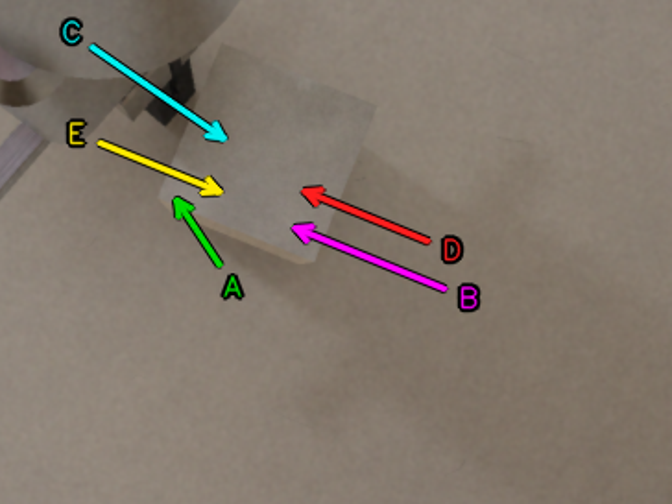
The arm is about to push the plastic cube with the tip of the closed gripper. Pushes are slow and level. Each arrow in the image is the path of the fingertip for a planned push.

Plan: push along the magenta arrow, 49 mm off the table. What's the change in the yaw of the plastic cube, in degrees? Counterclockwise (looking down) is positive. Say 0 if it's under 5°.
-20
